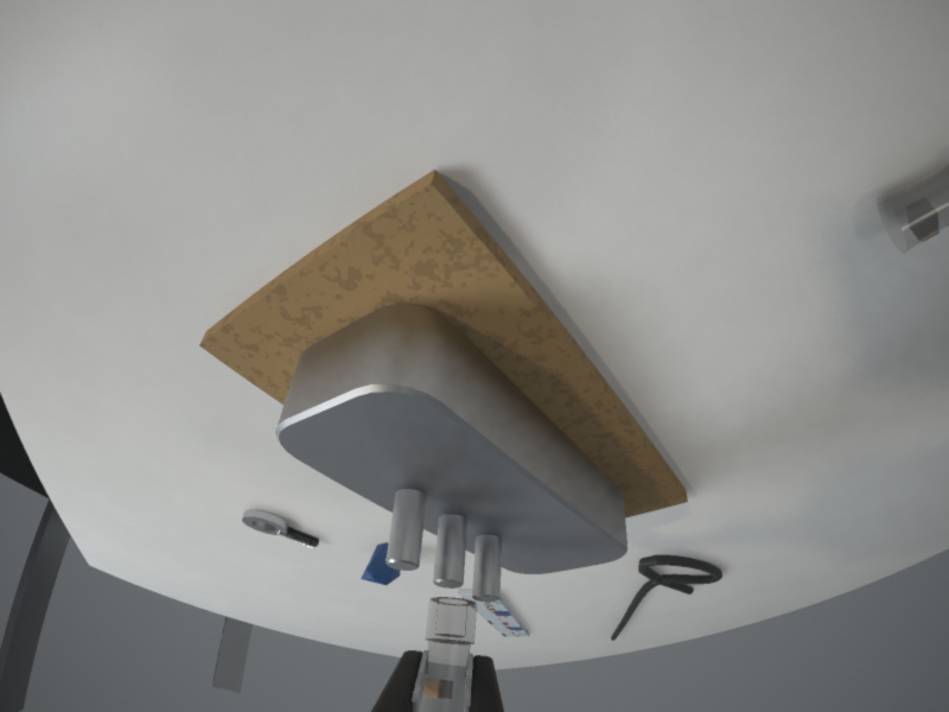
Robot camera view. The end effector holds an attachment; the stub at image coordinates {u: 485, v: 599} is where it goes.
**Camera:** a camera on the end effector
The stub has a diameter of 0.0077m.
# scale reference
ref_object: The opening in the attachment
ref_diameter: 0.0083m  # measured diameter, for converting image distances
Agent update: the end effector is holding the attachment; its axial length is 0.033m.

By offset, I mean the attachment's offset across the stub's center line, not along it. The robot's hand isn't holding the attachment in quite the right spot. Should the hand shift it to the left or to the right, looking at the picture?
It should shift it to the right.
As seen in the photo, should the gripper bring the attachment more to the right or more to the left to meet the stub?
It should bring it more to the right.
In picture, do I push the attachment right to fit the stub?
Yes
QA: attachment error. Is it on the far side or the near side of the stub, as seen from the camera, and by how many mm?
Far side, 3.7 mm
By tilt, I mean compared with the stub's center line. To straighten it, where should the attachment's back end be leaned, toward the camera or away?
It should be leaned toward the camera.
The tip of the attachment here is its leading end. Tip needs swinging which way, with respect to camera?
Away from the camera.
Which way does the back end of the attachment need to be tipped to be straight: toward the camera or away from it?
The back end needs to be tipped toward the camera.
